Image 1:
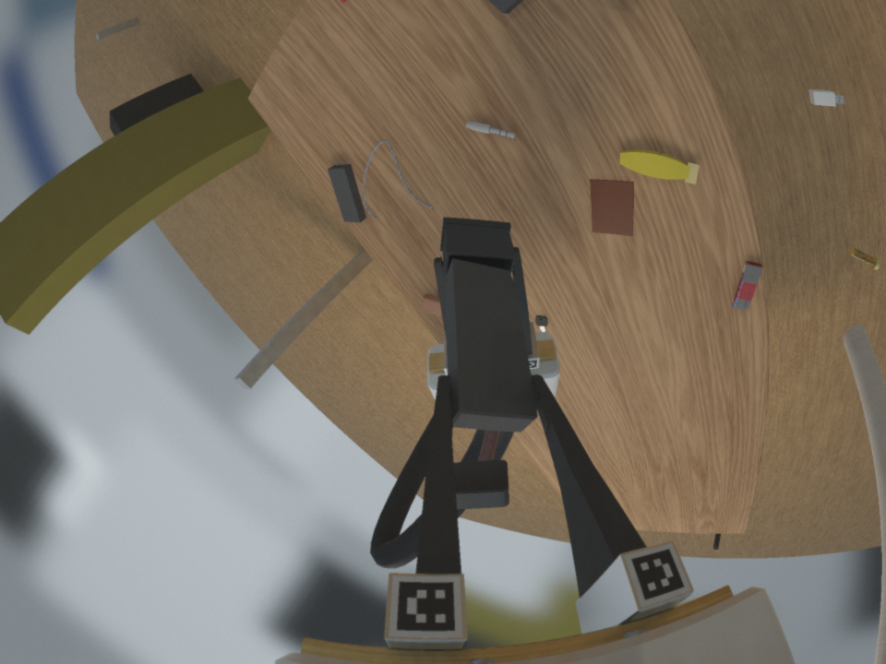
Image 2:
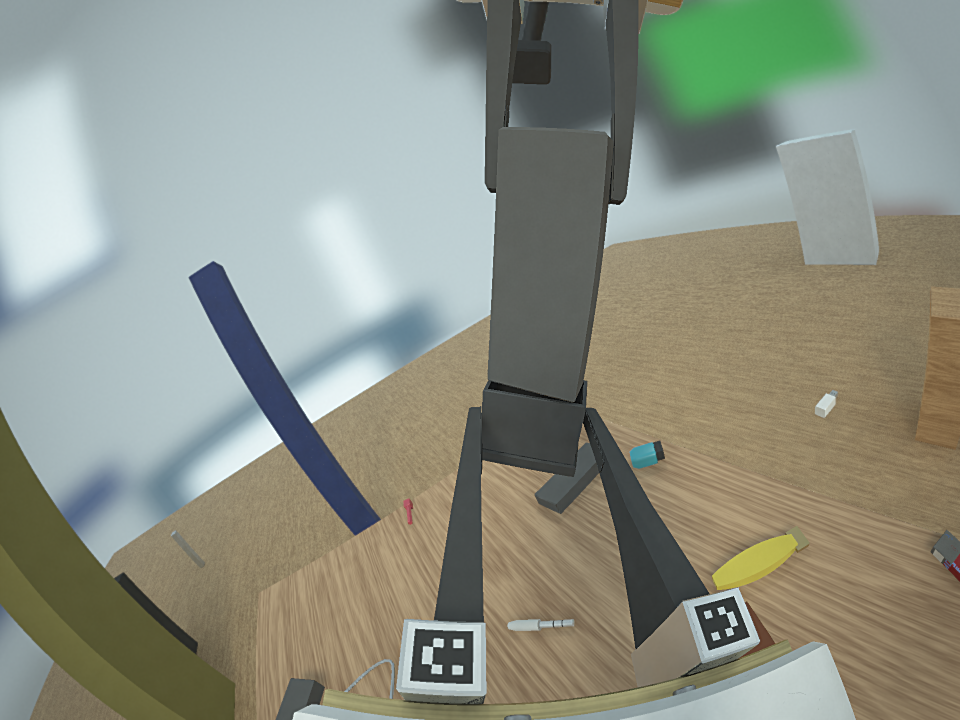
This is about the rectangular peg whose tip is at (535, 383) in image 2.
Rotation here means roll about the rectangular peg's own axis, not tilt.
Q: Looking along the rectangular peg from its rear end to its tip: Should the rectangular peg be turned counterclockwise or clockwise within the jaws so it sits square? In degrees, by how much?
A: counterclockwise, 14°
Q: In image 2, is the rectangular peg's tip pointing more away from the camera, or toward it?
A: away
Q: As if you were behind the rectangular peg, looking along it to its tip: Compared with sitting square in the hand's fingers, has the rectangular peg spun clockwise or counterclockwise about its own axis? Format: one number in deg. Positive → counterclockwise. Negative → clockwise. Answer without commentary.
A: -14
